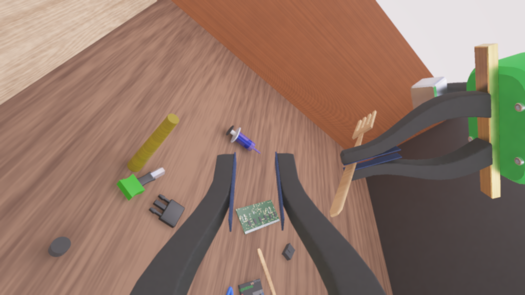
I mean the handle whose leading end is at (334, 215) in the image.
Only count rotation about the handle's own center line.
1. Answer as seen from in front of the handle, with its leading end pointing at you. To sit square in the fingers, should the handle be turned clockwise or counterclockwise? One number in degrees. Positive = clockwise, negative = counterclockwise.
26
